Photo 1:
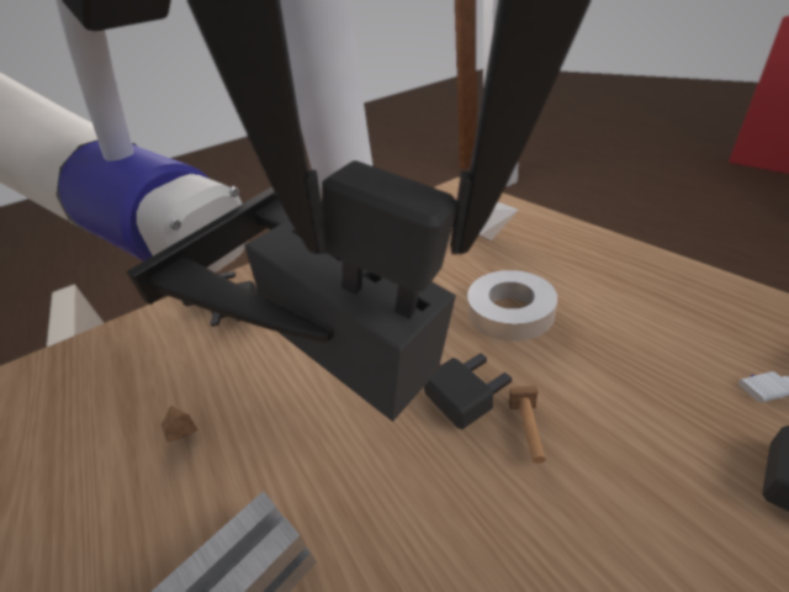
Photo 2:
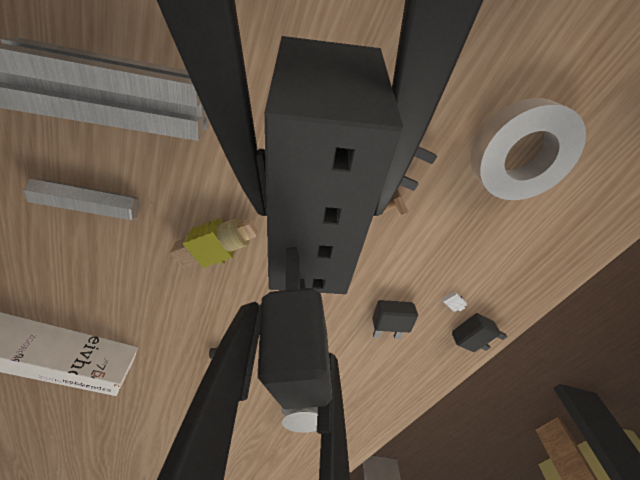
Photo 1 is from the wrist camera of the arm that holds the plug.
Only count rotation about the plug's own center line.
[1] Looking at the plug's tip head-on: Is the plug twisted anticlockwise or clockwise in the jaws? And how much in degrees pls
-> 28 deg anticlockwise
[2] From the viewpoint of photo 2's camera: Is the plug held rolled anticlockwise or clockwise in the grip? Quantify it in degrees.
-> 28 deg clockwise
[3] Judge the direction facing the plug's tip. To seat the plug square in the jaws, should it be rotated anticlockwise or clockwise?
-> Clockwise
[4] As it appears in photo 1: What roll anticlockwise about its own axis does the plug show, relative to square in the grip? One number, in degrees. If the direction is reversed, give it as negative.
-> -28
